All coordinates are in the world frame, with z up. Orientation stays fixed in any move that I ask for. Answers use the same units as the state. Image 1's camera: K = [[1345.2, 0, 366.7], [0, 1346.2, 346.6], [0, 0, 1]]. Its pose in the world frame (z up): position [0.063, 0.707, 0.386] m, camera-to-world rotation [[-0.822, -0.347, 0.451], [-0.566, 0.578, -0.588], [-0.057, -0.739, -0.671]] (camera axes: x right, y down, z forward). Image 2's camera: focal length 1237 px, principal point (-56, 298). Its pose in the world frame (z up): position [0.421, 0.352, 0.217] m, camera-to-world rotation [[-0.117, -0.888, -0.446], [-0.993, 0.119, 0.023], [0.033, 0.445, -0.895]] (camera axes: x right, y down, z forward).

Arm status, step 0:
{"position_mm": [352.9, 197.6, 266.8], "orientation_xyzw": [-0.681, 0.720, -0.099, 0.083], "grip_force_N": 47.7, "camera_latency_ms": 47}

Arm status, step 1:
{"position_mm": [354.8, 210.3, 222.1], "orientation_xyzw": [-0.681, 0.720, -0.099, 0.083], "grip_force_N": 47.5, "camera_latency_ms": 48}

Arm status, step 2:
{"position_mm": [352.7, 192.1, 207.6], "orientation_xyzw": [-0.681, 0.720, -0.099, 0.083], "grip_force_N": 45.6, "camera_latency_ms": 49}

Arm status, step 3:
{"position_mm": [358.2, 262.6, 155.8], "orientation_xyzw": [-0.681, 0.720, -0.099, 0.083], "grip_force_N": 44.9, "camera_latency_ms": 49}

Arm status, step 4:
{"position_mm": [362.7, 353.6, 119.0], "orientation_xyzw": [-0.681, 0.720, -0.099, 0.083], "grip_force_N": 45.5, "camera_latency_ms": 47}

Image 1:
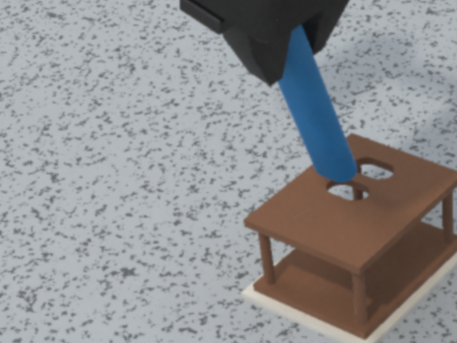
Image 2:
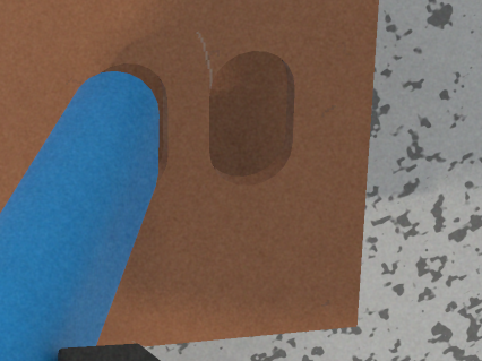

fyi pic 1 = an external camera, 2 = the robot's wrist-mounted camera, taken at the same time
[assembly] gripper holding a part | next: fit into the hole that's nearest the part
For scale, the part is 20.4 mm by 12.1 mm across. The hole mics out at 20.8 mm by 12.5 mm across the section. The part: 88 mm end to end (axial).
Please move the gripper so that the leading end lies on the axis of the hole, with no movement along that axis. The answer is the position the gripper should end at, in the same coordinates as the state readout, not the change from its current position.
[359.8, 350.3, 119.0]

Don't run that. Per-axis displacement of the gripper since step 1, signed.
[7.9, 143.3, -103.1]
